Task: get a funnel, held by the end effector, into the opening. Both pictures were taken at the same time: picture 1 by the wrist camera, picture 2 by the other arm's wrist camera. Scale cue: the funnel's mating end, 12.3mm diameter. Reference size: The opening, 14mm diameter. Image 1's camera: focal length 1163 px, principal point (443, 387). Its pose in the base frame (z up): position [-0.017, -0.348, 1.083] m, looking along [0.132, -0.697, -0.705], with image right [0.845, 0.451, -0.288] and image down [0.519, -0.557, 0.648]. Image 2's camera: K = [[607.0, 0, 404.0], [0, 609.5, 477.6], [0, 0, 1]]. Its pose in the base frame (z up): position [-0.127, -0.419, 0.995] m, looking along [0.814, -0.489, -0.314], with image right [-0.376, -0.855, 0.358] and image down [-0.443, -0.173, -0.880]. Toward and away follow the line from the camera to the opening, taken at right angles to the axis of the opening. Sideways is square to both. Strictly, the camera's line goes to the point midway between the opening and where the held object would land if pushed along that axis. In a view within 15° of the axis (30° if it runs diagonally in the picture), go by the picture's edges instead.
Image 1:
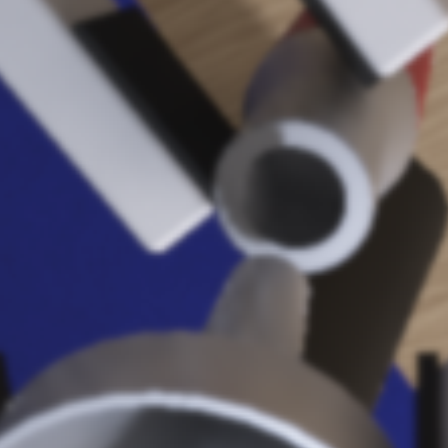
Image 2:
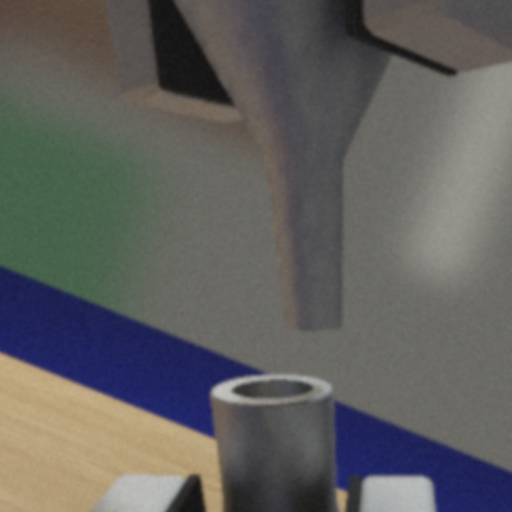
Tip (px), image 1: (268, 289)
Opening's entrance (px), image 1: (293, 199)
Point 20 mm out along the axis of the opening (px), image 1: (266, 256)
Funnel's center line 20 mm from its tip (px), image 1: (246, 366)
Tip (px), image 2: (314, 327)
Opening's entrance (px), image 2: (272, 388)
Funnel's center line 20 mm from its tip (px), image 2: (307, 202)
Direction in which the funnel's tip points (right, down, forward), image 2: [0.01, 0.94, 0.33]
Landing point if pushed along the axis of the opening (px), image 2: (316, 381)
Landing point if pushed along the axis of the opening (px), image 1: (281, 261)
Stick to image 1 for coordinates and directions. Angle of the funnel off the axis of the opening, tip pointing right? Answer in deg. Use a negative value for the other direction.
-3
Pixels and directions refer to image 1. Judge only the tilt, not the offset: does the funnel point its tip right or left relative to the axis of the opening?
Left
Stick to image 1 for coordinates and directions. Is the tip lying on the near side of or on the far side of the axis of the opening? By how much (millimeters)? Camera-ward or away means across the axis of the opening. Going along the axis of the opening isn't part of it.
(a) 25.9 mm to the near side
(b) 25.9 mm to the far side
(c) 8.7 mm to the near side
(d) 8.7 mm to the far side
d
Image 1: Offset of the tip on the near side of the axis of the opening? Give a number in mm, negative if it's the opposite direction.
-8.7
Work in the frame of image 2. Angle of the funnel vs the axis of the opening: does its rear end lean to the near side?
No
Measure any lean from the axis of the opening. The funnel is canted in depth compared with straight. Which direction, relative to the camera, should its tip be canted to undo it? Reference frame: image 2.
Away from the camera
